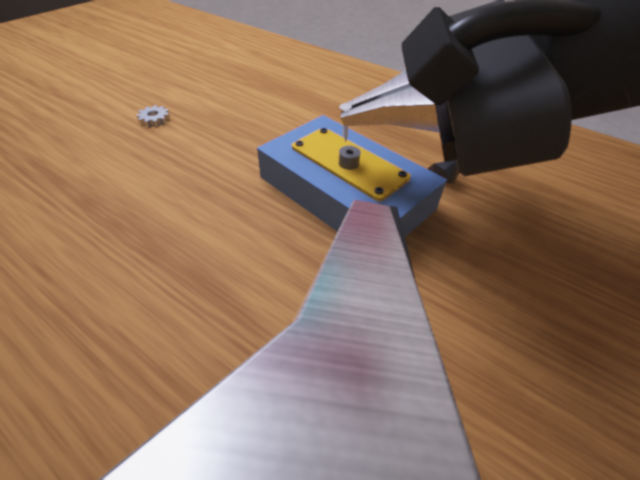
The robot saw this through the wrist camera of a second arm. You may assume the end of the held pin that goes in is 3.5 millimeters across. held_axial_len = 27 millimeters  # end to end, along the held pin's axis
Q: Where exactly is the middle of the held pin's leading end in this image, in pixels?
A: [345, 142]
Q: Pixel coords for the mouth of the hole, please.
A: [349, 151]
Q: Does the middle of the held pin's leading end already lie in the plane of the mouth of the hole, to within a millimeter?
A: No
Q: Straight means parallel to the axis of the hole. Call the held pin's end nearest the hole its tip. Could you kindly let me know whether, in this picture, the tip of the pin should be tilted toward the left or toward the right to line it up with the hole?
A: The tip should be tilted toward the left.
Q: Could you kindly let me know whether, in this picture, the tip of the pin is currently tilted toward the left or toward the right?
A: The tip is tilted toward the right.
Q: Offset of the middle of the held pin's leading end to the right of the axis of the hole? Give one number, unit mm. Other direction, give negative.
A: -3.6
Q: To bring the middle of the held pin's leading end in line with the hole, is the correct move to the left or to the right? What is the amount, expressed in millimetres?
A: 3.6 mm right
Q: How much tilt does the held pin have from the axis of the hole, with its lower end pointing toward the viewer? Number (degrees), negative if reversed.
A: -2.5
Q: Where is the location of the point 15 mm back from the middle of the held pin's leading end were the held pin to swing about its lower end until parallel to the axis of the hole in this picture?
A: [347, 122]
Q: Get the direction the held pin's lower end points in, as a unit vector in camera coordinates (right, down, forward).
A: [0.06, 0.65, 0.76]
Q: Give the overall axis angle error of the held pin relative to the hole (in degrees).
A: 5.1
